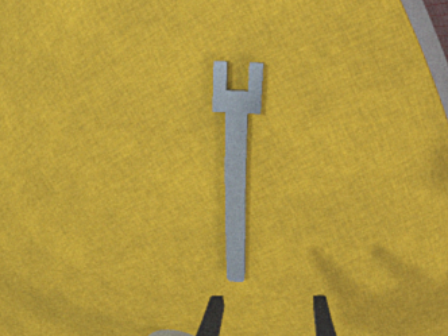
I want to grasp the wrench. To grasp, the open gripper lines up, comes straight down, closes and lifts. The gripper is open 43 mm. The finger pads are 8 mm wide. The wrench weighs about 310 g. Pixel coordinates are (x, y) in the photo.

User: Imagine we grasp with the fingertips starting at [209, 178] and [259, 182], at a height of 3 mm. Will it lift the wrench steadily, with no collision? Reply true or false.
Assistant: true
